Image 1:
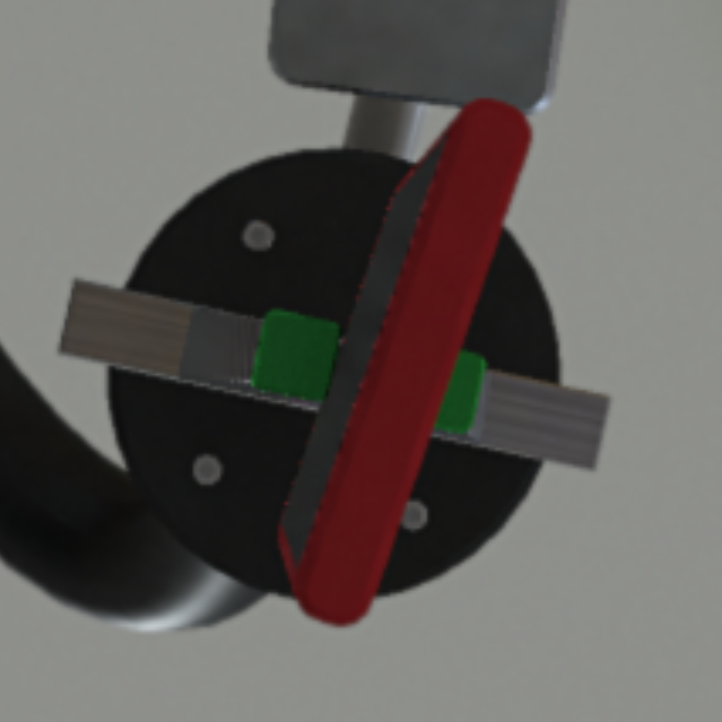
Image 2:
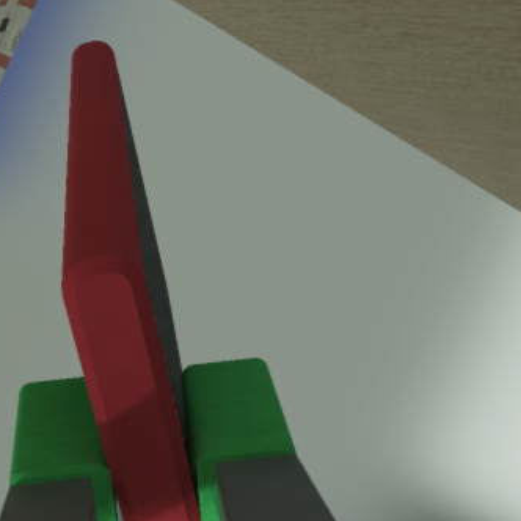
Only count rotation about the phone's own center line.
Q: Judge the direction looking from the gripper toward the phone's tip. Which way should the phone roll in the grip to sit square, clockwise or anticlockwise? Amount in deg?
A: 7° clockwise
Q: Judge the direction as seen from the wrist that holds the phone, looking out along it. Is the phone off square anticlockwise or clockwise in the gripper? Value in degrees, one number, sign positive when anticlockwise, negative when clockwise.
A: 7
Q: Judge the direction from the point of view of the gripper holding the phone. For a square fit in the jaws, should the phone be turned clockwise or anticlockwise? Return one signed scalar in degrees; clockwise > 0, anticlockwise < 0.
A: 7
